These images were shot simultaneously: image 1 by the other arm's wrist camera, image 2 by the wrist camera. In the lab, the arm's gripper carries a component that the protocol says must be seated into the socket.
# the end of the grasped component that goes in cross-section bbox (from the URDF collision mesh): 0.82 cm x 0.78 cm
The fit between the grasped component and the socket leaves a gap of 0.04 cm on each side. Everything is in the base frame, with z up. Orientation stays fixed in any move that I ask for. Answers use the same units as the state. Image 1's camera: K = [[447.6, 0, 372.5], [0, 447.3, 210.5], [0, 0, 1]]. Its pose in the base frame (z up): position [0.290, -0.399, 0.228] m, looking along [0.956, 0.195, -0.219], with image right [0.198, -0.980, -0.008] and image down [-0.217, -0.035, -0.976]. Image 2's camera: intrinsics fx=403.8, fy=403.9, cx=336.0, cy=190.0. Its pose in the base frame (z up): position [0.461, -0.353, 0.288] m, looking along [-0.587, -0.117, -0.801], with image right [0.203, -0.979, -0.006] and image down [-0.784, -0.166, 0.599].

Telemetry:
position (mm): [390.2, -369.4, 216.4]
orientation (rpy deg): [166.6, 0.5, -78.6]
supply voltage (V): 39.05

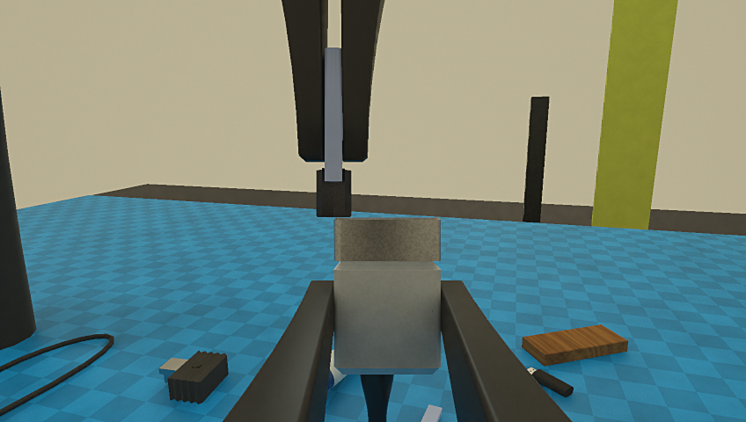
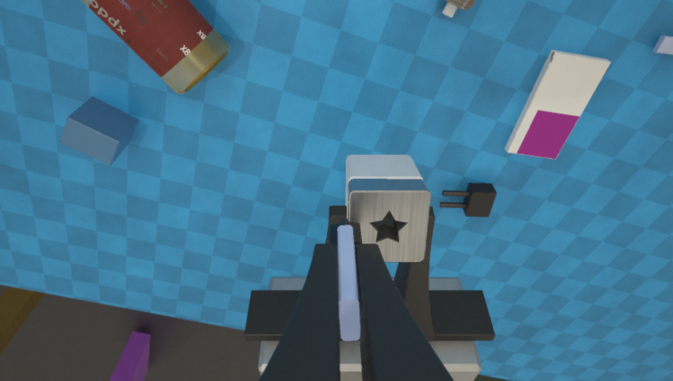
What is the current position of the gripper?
[390.2, -369.4, 216.4]
